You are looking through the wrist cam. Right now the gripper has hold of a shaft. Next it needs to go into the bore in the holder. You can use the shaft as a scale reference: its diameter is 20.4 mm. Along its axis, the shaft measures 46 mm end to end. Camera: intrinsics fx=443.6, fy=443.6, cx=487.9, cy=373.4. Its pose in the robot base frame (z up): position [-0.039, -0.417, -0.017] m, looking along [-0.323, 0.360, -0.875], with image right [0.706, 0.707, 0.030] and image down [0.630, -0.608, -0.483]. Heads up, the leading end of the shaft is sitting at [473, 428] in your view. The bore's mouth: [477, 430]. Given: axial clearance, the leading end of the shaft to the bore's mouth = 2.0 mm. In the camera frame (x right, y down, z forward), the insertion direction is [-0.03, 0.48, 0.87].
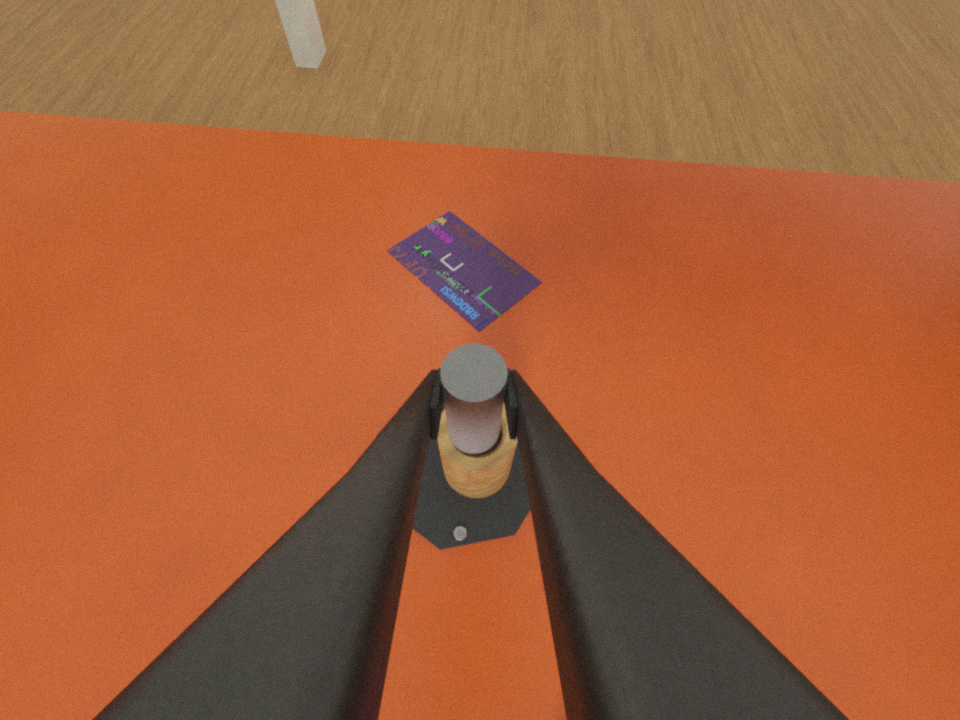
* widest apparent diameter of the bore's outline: 51 px
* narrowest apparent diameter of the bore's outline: 48 px
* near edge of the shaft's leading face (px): [473, 453]
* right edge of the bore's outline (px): [503, 430]
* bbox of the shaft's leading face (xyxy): [448, 405, 499, 453]
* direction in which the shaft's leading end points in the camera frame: [-0.03, 0.48, 0.87]
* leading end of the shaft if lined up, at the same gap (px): [477, 428]
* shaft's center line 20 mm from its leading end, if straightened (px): [473, 407]
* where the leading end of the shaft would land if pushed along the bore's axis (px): [473, 430]
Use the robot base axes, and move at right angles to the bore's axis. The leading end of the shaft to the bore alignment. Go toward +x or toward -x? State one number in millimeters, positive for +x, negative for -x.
0.9
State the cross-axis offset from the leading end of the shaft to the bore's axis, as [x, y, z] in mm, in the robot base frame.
[0.9, 1.3, 0.0]
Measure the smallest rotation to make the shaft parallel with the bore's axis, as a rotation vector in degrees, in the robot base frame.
[0, 0, 0]
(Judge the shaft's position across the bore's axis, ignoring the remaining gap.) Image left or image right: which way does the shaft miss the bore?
Image left
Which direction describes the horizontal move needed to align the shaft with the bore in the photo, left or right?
Right
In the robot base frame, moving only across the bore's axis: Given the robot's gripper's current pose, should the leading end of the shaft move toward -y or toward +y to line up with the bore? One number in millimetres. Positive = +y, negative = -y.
1.3
